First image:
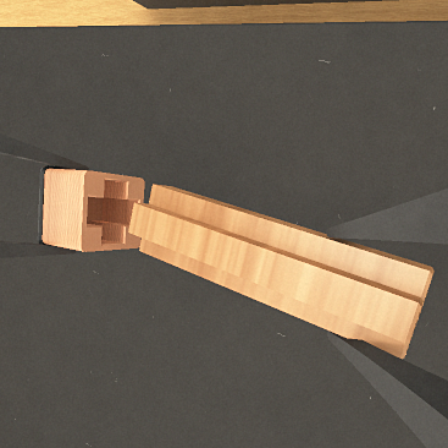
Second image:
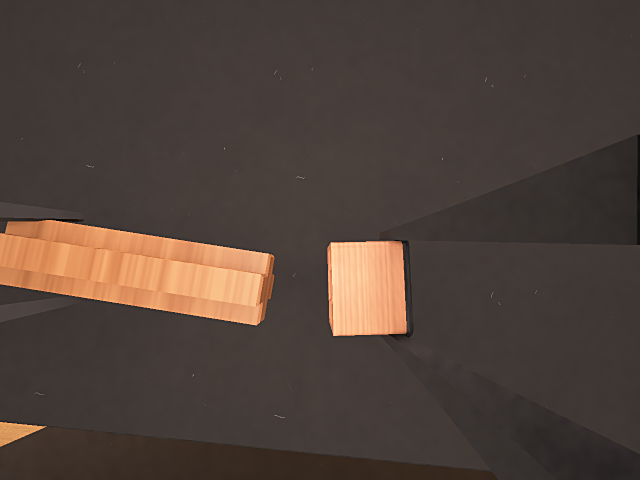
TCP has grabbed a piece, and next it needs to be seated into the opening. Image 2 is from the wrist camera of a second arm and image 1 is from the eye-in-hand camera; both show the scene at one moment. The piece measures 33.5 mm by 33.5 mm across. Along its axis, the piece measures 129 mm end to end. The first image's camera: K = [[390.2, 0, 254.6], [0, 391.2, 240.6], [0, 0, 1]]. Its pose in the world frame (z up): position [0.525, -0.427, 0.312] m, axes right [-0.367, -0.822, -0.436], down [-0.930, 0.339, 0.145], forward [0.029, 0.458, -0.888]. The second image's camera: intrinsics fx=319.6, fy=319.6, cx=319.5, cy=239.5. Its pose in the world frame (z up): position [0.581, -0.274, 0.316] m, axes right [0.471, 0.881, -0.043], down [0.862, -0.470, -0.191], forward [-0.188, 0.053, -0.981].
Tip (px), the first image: (154, 217)
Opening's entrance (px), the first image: (115, 212)
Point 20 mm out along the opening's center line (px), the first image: (142, 215)
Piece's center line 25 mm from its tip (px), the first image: (193, 231)
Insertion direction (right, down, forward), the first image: [-0.87, -0.12, 0.47]
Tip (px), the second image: (267, 288)
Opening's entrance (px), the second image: (330, 286)
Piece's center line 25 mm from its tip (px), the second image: (217, 280)
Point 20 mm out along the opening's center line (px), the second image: (289, 287)
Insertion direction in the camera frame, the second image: [1.00, -0.02, 0.02]
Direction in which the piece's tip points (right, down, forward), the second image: [0.99, 0.15, -0.02]
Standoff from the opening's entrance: 30.7 mm
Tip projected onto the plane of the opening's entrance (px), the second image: (330, 287)
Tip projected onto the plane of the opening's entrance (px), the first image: (111, 212)

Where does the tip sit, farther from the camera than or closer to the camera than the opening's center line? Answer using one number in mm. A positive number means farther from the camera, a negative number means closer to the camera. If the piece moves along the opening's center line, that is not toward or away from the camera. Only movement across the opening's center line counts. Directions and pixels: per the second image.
-2.6

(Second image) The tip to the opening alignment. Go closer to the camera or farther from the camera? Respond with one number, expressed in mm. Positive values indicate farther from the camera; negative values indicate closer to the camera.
2.6

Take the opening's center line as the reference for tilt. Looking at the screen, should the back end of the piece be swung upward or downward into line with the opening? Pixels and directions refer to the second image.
downward

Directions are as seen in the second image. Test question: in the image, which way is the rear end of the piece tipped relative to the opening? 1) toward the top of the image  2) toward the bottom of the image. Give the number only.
1
